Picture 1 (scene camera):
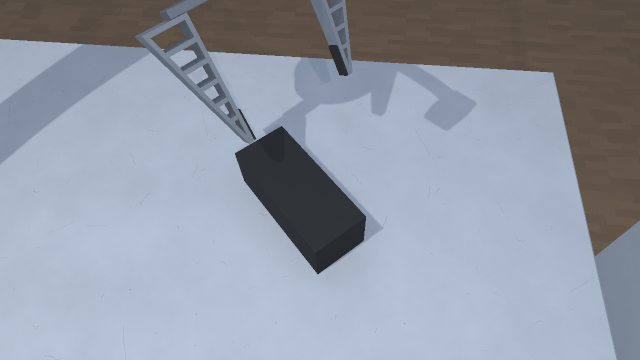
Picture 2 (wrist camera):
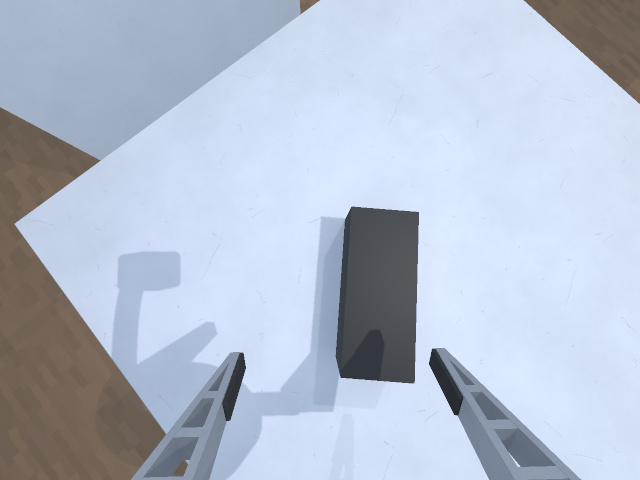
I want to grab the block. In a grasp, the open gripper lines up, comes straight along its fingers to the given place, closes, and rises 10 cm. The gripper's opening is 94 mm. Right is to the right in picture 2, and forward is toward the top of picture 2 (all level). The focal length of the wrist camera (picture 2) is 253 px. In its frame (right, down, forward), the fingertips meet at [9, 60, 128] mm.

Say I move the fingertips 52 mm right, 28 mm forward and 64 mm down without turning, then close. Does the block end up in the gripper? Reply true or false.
true

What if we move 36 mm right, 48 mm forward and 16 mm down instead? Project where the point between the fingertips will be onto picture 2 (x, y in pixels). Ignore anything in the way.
[394, 264]

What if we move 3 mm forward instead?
[337, 351]

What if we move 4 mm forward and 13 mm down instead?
[336, 342]

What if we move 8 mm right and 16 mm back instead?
[354, 391]

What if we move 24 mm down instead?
[335, 344]

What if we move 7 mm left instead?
[324, 358]

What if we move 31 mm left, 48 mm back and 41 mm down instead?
[284, 416]

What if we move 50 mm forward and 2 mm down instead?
[336, 259]
